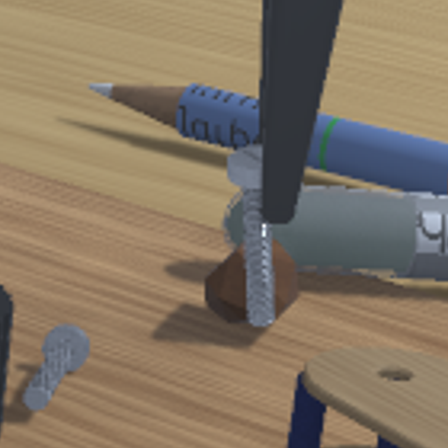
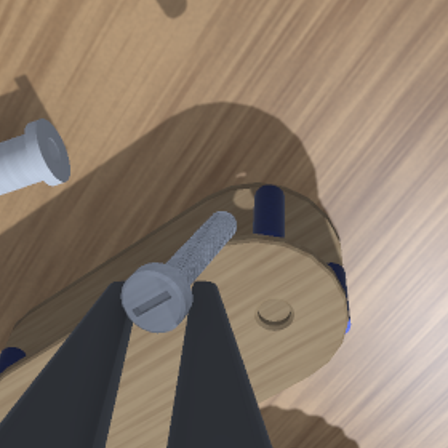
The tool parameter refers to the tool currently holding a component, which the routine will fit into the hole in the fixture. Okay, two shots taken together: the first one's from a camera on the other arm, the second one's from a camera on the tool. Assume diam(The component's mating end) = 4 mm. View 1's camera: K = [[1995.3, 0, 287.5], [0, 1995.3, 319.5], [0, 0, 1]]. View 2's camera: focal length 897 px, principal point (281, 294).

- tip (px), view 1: (261, 319)
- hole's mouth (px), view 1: (393, 372)
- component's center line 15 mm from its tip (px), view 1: (257, 229)
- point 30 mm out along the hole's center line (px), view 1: (425, 178)
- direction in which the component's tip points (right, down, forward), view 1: [0.02, 0.84, 0.55]
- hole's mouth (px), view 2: (274, 314)
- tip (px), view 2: (223, 223)
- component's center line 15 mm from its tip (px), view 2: (186, 265)
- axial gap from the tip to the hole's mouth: 8.2 mm
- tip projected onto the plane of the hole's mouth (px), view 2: (226, 195)
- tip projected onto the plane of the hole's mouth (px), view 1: (253, 373)
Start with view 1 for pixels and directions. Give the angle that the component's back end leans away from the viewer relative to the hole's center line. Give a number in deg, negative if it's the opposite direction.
-15
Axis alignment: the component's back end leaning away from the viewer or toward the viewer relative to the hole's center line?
toward
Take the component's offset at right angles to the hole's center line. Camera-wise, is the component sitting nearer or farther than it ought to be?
nearer
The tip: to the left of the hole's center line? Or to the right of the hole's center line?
left
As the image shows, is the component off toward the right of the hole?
No
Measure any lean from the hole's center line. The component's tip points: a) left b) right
b
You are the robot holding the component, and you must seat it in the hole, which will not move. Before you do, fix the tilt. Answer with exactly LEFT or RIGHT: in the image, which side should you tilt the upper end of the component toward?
RIGHT
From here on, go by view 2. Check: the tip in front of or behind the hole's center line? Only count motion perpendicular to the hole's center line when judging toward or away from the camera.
in front
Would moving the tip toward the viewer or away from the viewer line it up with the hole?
away
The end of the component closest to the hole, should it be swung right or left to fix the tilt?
It should be swung left.
